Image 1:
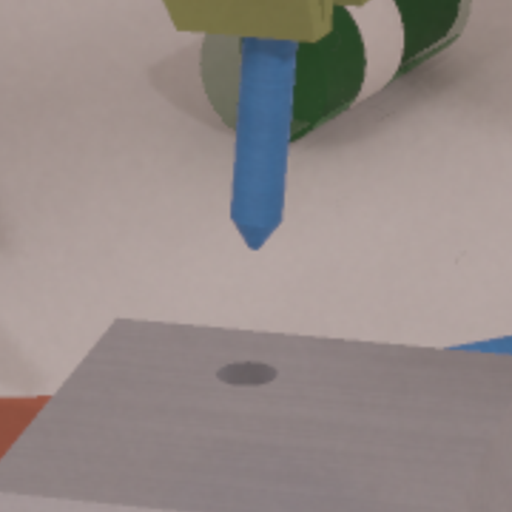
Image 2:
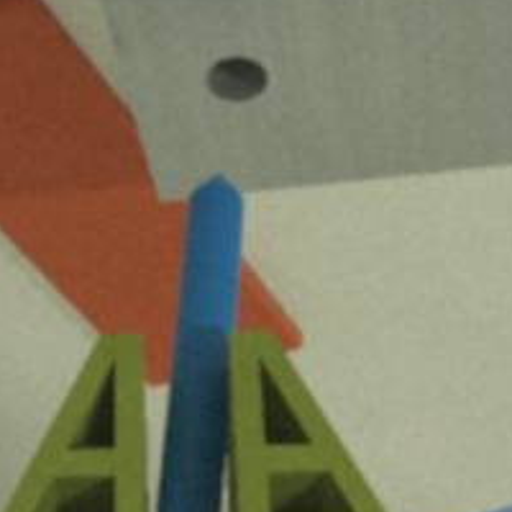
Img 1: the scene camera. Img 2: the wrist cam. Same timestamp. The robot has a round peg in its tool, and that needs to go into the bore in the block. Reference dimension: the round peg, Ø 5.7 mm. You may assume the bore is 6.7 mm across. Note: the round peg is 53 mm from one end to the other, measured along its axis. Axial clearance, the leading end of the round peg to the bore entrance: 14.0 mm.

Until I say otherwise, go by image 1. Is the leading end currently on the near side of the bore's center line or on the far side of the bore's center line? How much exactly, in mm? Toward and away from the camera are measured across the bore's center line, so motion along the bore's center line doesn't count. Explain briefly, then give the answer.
Image 1: leading end at [254, 248], bore at [247, 373]
Image 2: leading end at [218, 178], bore at [236, 79]
Let g be the gap along the axis, d the offset away from image 1's camera, and s the offset to the right in image 1
s ≈ 1.0 mm
In image 1 it looks 13.5 mm out along the axis: 0.92 g + 0.39 d = 13.5
In image 2 it looks -1.8 mm across the axis (right is positive): -0.91 d - 0.42 s = -1.8
Solving: g = 14.0 mm, d = 1.5 mm
Answer: 1.5 mm to the far side

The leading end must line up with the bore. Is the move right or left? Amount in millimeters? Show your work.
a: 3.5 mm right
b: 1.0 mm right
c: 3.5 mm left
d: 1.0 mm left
Leading end at [254, 248], bore at [247, 373]
Gap along the axis ≈ 14.0 mm
Pushed straight in, it lands at [256, 368]
Its miss has a component of 9.0 px right
Scale that way ≈ 9.11 px/mm
Offset = 9.0 / 9.11 = 1.0 mm
Answer: d

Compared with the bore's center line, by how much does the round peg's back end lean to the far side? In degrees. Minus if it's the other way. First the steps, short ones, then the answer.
If it were straight, the round peg would be seen about 69° from end-on
It's seen about 70° from end-on
Its back end leans 70 - 69 = 1° to the far side, so its leading end points to the near side
Answer: 1

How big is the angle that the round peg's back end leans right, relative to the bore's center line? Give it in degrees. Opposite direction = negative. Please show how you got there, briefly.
Leading end at [254, 248]
20 mm back along its center line: [267, 68]
If it were straight, that would be at [251, 69]
The difference has a component of 16.7 px right
At about 9.48 px/mm, that's 16.7 / 9.48 = 1.8 mm
Its back end leans asin(1.8 / 20) = 5° that way, so its leading end points left
Answer: 5
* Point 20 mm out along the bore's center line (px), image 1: [244, 201]
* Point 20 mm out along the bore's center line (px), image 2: [236, 225]
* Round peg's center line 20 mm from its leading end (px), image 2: [205, 330]
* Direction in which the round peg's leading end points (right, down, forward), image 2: [0.09, -0.80, 0.60]
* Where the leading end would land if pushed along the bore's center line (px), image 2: [219, 78]

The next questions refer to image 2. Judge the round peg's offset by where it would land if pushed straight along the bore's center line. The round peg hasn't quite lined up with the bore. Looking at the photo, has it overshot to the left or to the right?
It has overshot to the left.

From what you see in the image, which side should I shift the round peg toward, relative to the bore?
The right
